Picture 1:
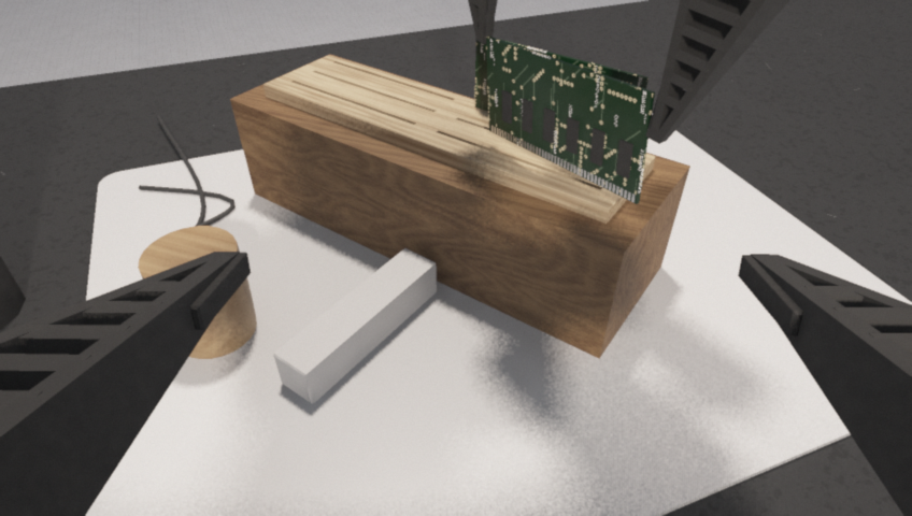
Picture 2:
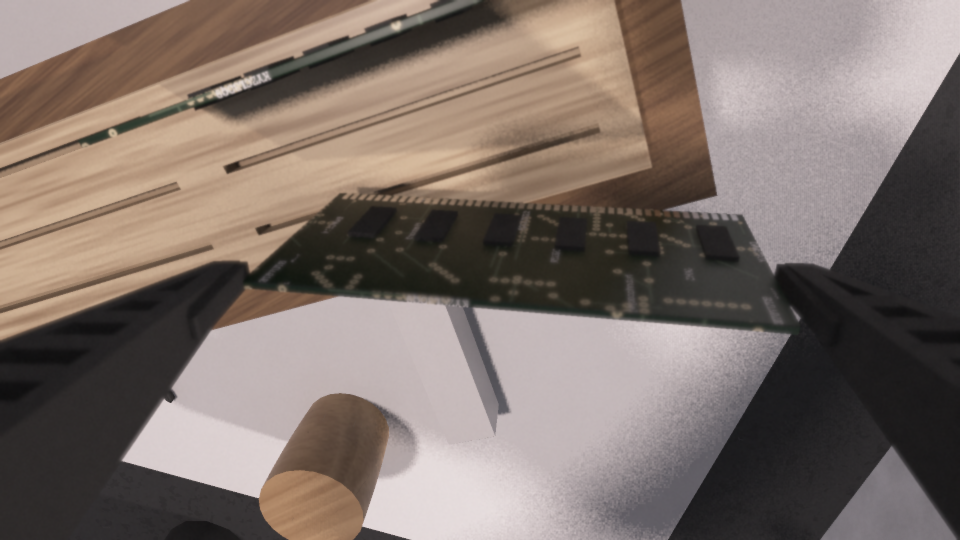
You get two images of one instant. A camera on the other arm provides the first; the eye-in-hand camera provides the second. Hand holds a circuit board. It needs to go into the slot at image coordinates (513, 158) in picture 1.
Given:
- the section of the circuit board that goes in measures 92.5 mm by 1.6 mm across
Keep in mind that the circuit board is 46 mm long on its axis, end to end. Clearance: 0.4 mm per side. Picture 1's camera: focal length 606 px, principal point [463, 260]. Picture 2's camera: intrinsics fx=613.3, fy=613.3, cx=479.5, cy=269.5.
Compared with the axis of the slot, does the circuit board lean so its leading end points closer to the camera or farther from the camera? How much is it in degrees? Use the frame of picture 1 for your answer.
closer, 3 degrees
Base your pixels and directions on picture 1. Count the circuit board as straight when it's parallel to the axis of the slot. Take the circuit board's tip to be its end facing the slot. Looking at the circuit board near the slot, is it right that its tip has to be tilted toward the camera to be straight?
No
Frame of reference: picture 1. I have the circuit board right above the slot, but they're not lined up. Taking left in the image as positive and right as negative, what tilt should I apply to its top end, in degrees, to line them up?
-4°
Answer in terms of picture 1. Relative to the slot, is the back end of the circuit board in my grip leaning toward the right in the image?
No
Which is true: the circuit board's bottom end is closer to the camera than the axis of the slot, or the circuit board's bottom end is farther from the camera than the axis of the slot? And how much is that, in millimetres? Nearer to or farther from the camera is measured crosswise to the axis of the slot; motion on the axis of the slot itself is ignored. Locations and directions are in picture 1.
closer, 21 mm
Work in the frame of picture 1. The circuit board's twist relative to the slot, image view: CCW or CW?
CW
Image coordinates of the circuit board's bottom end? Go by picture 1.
[555, 163]
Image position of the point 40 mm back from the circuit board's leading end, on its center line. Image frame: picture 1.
[559, 75]
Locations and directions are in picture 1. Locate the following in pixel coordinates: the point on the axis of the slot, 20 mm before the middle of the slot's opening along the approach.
[516, 120]
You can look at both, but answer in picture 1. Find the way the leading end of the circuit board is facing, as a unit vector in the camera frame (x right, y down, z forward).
[0.06, 0.80, 0.60]
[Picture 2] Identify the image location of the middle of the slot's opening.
[416, 183]
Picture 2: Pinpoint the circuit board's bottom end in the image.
[530, 206]
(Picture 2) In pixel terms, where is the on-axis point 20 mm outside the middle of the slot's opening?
[398, 211]
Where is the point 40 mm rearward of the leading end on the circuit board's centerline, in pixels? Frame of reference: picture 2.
[505, 288]
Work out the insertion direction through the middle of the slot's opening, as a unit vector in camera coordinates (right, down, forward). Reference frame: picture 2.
[0.10, -0.44, 0.89]
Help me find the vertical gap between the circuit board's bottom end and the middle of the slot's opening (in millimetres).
11 mm
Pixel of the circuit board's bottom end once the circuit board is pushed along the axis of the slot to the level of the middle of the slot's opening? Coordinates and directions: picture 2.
[531, 190]
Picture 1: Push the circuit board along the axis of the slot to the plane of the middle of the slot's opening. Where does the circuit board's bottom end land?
[553, 184]
